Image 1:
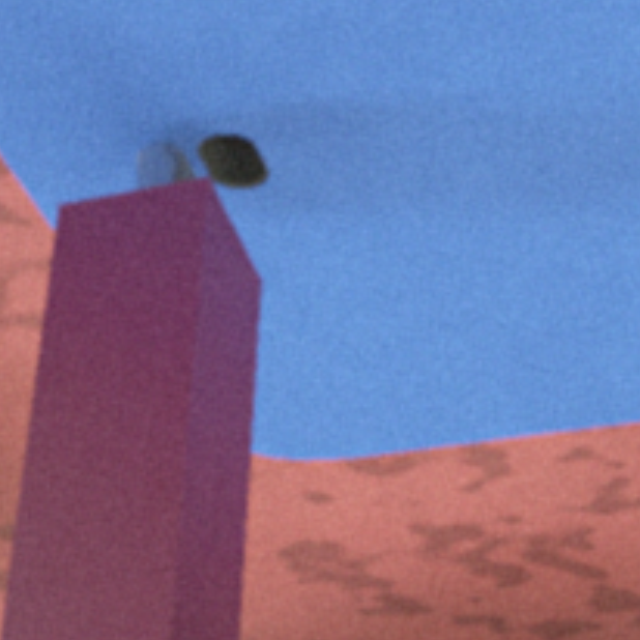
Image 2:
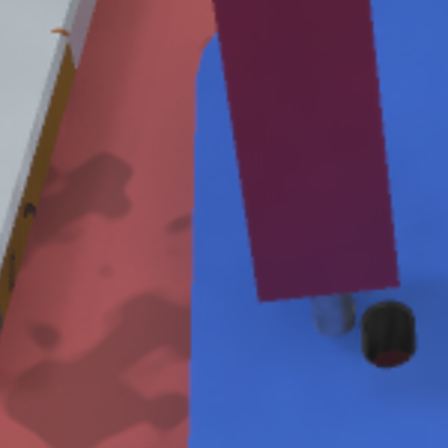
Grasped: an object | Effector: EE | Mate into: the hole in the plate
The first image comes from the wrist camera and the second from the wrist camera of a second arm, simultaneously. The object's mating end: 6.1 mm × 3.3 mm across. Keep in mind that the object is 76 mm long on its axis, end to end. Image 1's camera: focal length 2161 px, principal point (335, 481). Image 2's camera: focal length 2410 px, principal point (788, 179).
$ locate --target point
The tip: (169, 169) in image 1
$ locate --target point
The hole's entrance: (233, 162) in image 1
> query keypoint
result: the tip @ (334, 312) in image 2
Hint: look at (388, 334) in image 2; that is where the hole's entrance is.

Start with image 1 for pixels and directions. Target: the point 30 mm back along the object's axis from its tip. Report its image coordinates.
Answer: (134, 528)
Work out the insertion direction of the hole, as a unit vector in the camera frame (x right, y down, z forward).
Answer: [0.00, -0.90, 0.44]
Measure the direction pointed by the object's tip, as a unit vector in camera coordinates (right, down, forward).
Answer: [0.03, -0.83, 0.56]
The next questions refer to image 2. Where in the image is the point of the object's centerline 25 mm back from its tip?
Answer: (302, 59)
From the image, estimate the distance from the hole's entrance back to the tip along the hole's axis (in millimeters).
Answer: 1.1 mm
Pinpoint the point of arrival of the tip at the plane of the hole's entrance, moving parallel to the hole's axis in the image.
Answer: (335, 321)
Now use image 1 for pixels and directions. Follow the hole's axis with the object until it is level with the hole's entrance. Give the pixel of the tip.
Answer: (170, 157)
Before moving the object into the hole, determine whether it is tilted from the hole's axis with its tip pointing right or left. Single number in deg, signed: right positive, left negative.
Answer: 3
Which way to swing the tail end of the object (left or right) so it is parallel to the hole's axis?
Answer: right
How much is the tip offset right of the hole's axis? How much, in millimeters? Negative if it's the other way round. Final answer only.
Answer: -4.5
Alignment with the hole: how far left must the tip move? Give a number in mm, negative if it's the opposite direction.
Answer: -4.5
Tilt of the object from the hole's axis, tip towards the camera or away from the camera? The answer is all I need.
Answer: away
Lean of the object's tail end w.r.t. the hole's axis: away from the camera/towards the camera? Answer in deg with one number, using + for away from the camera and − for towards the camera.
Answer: -8
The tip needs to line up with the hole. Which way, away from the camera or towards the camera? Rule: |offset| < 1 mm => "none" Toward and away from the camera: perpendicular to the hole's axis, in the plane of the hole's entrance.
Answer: none
